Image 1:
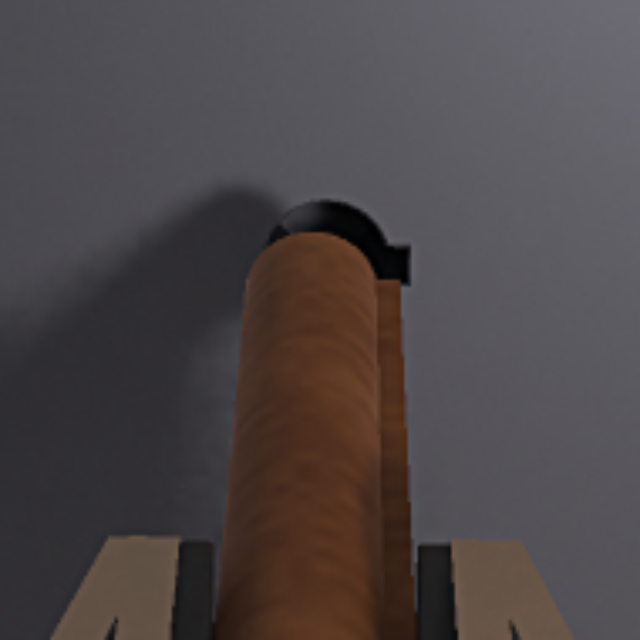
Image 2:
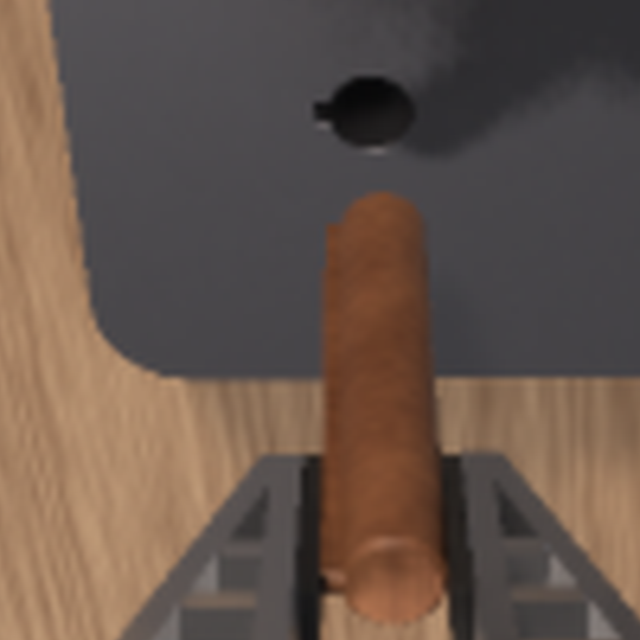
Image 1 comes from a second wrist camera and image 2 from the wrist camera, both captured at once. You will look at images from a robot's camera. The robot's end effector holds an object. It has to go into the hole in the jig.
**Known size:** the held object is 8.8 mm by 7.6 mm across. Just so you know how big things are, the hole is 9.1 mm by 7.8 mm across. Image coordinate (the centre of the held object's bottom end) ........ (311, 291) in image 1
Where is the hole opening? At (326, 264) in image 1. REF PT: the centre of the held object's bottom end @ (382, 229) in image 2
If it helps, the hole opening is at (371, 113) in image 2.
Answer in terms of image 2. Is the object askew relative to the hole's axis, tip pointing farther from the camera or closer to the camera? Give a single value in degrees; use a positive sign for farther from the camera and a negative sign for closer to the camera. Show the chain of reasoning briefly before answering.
If it were straight, the object would be seen about 36° from end-on
It's seen about 27° from end-on
Its back end leans 36 - 27 = 9° closer to the camera, so its tip points farther from the camera
Final answer: 9
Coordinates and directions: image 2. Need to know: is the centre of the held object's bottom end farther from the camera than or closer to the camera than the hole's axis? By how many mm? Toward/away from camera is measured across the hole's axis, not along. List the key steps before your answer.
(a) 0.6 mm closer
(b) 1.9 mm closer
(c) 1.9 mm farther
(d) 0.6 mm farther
Image 2: tip at (382, 229), hole at (371, 113)
Image 1: tip at (311, 291), hole at (326, 264)
Let g be the gap along the axis, d the offset away from image 2's camera, and s the offset to the right in image 2
s ≈ 0.8 mm
In image 2 it looks 10.0 mm out along the axis: 0.55 g + 0.84 d = 10.0
In image 1 it looks 1.5 mm out along the axis: 0.22 g - 0.97 d - 0.01 s = 1.5
Solving: g = 15.3 mm, d = 1.9 mm
Final answer: c
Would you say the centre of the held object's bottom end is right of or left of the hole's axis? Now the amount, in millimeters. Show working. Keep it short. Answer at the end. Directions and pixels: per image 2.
Tip at (382, 229), hole at (371, 113)
Gap along the axis ≈ 15.2 mm
Pushed straight in, it lands at (380, 131)
Its miss has a component of 9.2 px right
Scale that way ≈ 10.82 px/mm
Offset = 9.2 / 10.82 = 0.9 mm
Final answer: Right, 0.9 mm
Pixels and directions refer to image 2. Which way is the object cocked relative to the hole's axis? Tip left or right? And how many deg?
0°
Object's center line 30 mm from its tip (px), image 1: (303, 548)
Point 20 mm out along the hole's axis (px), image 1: (325, 346)
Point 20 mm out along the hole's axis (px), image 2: (373, 244)
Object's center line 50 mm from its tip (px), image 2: (393, 554)
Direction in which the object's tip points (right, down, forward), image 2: [-0.08, -0.60, 0.79]
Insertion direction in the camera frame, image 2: [-0.07, -0.73, 0.68]
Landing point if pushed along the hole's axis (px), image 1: (313, 233)
